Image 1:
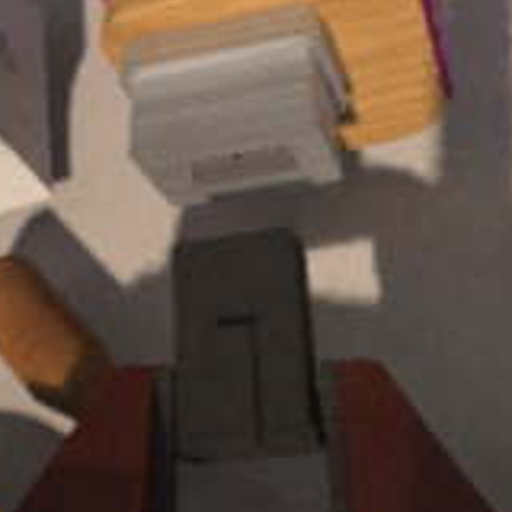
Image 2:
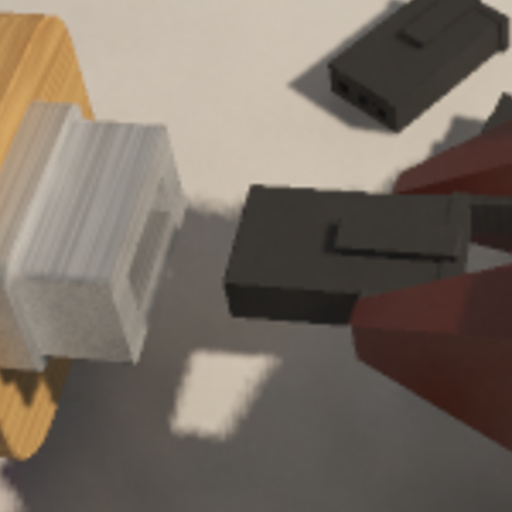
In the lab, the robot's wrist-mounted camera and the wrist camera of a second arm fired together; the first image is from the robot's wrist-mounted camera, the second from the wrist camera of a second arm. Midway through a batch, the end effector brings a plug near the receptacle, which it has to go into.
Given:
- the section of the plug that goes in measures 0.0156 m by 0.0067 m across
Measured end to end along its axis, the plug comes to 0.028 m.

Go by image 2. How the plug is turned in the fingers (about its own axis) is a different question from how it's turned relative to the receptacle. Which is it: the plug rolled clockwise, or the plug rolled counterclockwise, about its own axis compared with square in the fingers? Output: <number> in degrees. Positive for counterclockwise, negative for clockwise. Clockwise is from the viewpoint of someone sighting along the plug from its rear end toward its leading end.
14.0
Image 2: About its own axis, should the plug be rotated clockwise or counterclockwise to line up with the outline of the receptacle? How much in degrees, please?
0.0°
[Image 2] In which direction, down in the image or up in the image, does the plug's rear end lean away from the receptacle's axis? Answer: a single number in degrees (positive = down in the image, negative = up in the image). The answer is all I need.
-0.3
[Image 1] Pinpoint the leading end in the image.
(239, 244)
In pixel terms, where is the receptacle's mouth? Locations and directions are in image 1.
(237, 167)
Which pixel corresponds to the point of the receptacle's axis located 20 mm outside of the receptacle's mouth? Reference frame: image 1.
(242, 305)
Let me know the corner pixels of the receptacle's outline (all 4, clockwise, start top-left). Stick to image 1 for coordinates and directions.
(171, 164), (287, 144), (302, 169), (191, 188)
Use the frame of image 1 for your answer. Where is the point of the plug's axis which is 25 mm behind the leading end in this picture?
(250, 432)
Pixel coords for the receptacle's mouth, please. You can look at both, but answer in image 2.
(150, 242)
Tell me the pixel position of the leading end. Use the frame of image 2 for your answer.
(239, 249)
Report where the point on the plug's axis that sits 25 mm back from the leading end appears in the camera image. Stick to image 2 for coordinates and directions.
(440, 264)
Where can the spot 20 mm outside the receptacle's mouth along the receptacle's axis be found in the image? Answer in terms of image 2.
(306, 254)
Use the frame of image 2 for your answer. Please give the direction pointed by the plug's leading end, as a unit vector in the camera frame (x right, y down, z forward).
[-0.98, -0.05, 0.17]
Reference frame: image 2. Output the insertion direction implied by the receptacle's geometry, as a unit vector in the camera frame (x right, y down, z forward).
[-0.98, -0.05, 0.17]
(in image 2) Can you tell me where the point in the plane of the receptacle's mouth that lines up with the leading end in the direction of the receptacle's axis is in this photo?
(150, 242)
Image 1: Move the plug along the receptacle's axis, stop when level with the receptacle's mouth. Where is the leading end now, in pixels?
(237, 167)
